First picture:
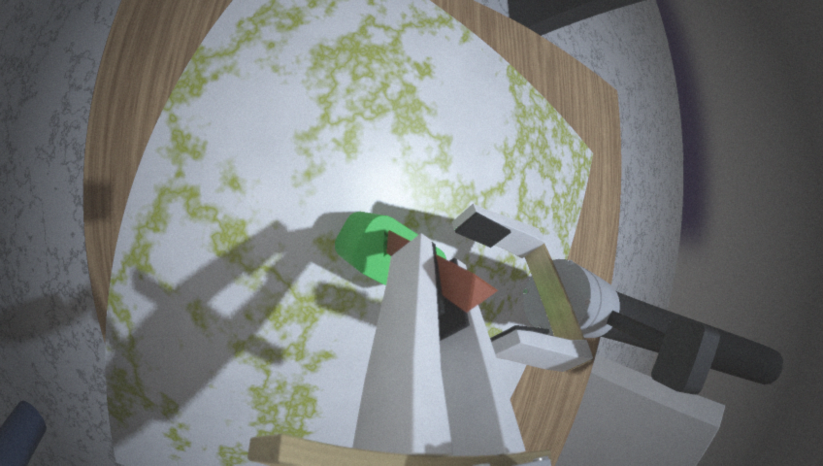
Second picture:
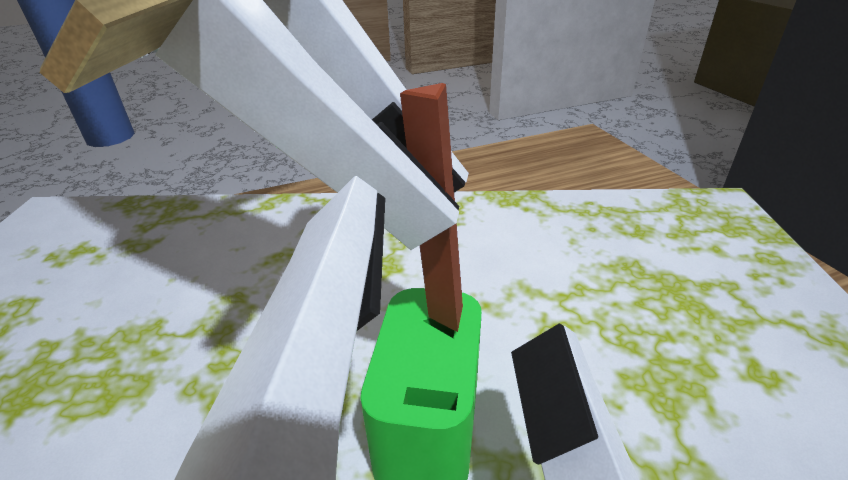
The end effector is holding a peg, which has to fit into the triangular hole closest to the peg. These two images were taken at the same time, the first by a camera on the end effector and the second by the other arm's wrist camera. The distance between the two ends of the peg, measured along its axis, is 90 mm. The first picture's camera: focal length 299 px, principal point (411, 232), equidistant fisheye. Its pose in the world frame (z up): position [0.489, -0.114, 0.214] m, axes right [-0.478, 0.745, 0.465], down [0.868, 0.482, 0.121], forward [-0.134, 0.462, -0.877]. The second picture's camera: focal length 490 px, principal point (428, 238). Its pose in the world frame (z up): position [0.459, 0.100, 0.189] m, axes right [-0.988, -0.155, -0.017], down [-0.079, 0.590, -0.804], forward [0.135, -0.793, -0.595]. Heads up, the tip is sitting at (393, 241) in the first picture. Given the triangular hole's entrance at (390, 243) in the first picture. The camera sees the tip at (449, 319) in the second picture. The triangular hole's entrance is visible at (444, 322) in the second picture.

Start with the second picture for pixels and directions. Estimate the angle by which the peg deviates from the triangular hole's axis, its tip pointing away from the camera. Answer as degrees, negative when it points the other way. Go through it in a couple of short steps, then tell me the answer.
Tip at (449, 319)
50 mm back along its center line: (439, 209)
If it were straight, that would be at (451, 213)
The difference has a component of 4.4 px farther from the camera
At about 1.65 px/mm, that's 4.4 / 1.65 = 2.7 mm
Its back end leans asin(2.7 / 50) = 3° that way, so its tip points closer to the camera
So: -3
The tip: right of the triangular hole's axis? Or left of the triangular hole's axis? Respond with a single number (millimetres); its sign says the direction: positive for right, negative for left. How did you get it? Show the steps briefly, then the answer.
Tip at (449, 319), triangular hole at (444, 322)
Gap along the axis ≈ 1.7 mm
Pushed straight in, it lands at (449, 322)
Its miss has a component of 5.4 px right
Scale that way ≈ 2.54 px/mm
Offset = 5.4 / 2.54 = 2.1 mm
So: +2.1
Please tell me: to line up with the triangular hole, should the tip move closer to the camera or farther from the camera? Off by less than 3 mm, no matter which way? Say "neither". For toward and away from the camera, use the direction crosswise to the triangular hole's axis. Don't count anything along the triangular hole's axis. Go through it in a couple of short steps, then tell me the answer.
The second picture: tip at (449, 319), triangular hole at (444, 322)
The first picture: tip at (393, 241), triangular hole at (390, 243)
Let g be the gap along the axis, d the offset away from the second picture's camera, and s the offset to the right in the second picture
s ≈ 2.1 mm
In the second picture it looks 1.0 mm out along the axis: 0.69 g + 0.72 d - 0.01 s = 1.0
In the first picture it looks 1.1 mm out along the axis: 0.43 g - 0.9 d + 0.04 s = 1.1
Solving: g = 1.8 mm, d = -0.3 mm
So: neither
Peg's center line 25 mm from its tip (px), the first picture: (409, 250)
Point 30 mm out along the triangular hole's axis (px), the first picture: (413, 252)
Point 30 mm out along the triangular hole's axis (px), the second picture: (444, 263)
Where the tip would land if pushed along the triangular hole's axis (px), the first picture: (392, 240)
